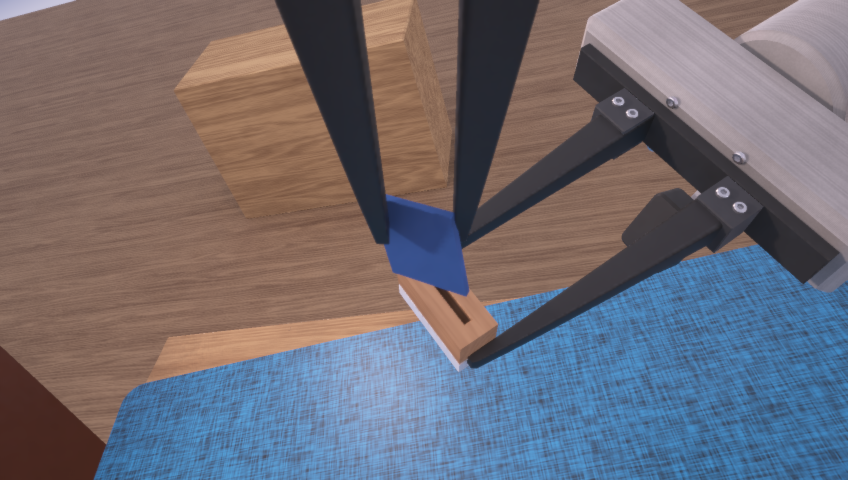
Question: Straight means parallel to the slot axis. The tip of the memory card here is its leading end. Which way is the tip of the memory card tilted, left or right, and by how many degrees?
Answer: Right, 8 degrees
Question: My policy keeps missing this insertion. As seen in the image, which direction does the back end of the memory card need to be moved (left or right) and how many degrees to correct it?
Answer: Right, 8 degrees
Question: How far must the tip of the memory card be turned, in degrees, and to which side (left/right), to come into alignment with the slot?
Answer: 8 degrees, left
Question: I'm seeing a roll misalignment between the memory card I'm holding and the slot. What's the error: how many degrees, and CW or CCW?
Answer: 28° CCW
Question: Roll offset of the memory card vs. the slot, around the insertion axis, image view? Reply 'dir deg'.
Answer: ccw 28
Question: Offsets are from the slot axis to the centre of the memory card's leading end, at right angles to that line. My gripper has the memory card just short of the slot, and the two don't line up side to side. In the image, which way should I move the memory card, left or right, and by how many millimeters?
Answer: Right, 4.7 mm
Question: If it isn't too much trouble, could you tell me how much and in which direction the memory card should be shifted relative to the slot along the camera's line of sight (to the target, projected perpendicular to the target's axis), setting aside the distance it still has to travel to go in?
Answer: 9.6 mm away from the camera
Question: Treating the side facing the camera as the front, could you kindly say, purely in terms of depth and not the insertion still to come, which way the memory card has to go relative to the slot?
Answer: Toward the back
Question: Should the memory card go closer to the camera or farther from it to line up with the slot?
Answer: Farther
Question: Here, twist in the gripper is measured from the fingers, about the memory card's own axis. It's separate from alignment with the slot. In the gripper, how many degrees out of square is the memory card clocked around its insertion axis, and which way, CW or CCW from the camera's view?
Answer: 29° CW
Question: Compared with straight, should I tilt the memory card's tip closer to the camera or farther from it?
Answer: Farther from the camera.
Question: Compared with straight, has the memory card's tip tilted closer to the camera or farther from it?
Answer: Closer to the camera.
